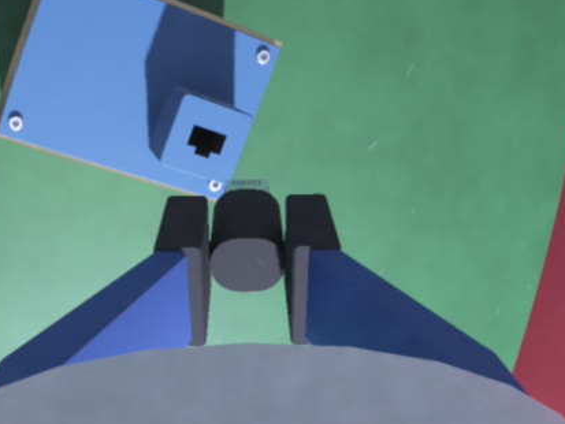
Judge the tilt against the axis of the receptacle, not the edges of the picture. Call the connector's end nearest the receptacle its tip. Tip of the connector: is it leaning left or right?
Right.
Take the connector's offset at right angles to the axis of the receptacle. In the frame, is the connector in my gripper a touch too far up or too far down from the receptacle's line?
down
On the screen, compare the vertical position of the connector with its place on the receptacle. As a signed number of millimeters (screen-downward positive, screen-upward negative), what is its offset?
+7 mm
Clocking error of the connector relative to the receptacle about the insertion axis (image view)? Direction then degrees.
CCW 23.5 deg
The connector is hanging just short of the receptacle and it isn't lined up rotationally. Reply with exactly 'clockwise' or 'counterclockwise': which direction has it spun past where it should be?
counterclockwise
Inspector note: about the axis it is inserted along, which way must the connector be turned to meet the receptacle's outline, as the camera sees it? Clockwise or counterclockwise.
clockwise
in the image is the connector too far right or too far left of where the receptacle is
too far right
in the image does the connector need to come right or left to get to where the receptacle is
left
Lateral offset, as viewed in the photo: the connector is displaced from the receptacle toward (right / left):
Right
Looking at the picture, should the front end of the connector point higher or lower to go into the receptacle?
lower
